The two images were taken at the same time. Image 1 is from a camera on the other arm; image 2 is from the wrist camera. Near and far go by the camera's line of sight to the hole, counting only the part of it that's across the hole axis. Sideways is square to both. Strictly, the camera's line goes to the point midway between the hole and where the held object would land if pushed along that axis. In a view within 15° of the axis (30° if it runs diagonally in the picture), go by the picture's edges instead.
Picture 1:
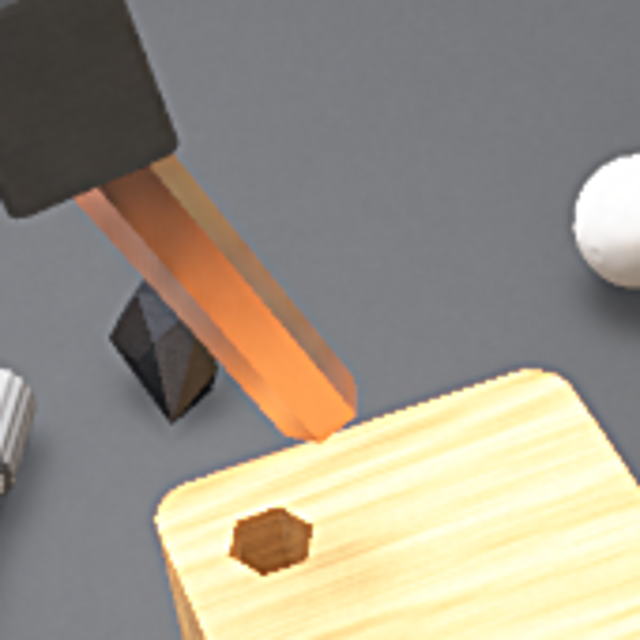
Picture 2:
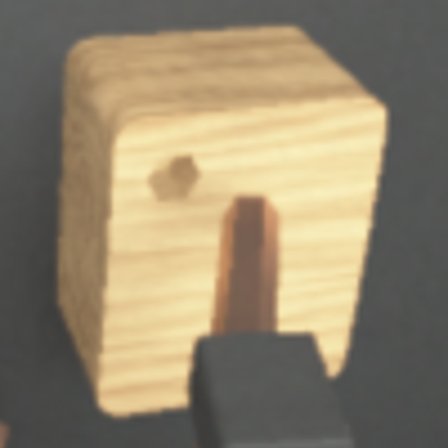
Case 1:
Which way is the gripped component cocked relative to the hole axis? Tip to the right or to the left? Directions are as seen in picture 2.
right
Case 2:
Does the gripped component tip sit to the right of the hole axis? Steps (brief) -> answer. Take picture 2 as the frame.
Tip at (251,214), hole at (173,177)
Gap along the axis ≈ 16.7 mm
Pushed straight in, it lands at (217,167)
Its miss has a component of 41.3 px to the right
Scale that way ≈ 5.73 px/mm
Offset = 41.3 / 5.73 = 7.2 mm
So: yes
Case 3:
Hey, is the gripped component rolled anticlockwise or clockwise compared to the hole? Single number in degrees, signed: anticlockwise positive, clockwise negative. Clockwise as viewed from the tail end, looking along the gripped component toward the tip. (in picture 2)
8
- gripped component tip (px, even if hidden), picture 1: (322,409)
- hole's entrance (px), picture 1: (271,540)
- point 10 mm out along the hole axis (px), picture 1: (262,481)
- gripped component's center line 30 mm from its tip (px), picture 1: (184,247)
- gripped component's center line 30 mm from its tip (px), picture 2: (244,318)
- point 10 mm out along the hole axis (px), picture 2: (192,205)
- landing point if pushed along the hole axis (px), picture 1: (333,510)
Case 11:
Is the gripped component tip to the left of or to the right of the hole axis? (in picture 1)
right
